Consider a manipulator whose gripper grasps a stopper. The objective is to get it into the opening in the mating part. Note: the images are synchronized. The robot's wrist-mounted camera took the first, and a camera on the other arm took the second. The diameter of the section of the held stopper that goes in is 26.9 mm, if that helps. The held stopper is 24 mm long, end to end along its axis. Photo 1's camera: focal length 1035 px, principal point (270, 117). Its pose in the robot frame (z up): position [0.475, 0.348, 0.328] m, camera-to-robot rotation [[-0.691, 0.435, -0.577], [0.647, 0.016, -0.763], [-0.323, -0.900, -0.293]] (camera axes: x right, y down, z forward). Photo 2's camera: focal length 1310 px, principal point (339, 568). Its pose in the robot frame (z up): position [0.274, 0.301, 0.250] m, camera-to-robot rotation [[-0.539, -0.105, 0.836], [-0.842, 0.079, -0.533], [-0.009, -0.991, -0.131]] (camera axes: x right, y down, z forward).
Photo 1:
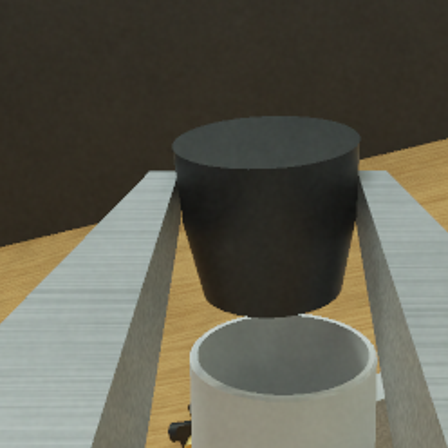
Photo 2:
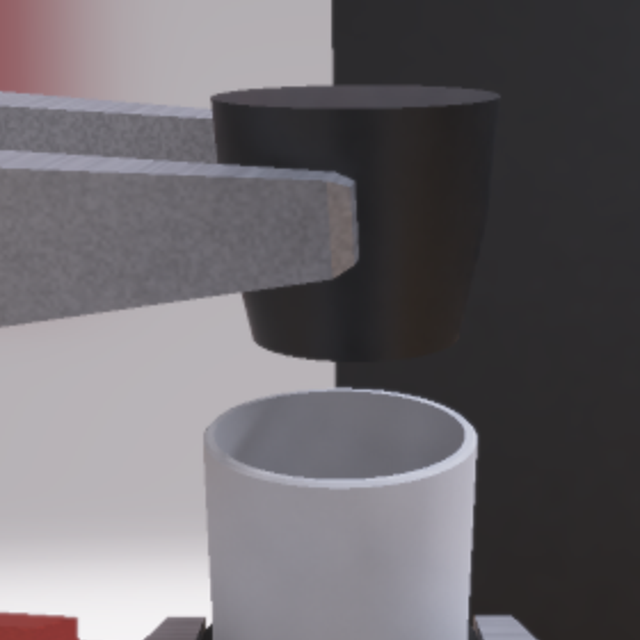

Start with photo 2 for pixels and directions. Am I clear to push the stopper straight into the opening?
No. Swing the stopper's rear end 2.3 deg toward the viewer, pivoting on its leading end. Move the stopper 2 mm to the left and 1 mm toward the viewer. Then slide it straight in.
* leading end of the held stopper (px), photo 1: (272, 287)
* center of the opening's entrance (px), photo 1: (283, 351)
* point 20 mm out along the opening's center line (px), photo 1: (283, 232)
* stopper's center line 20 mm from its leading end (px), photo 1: (267, 165)
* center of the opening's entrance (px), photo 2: (339, 431)
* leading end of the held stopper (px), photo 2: (355, 334)
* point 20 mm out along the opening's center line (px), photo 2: (339, 247)
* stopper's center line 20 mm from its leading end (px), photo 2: (355, 138)
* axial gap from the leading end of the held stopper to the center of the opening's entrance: 10 mm
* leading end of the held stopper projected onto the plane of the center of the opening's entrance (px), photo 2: (354, 427)
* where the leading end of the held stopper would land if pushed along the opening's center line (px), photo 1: (272, 347)
